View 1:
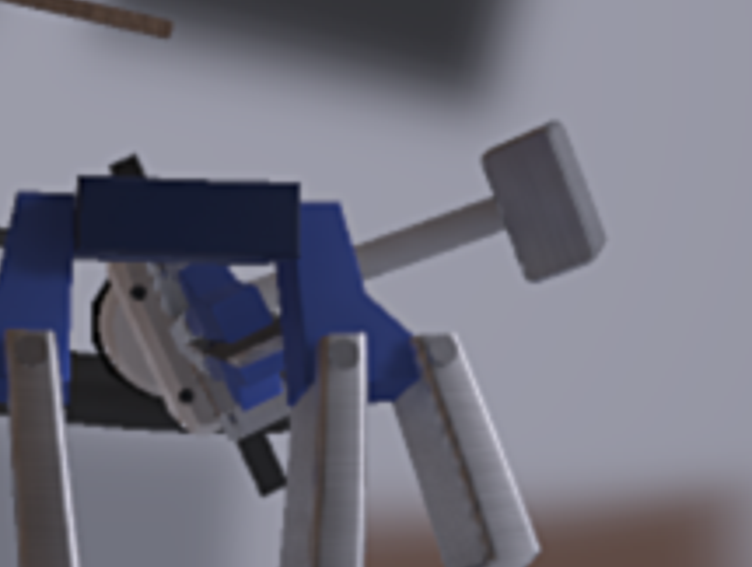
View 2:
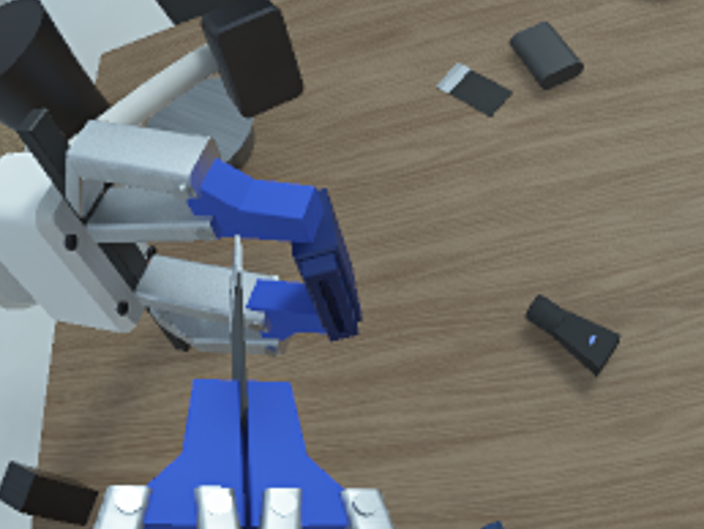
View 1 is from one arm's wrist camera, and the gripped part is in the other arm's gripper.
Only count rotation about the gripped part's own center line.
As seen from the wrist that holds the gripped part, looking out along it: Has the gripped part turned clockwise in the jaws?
no
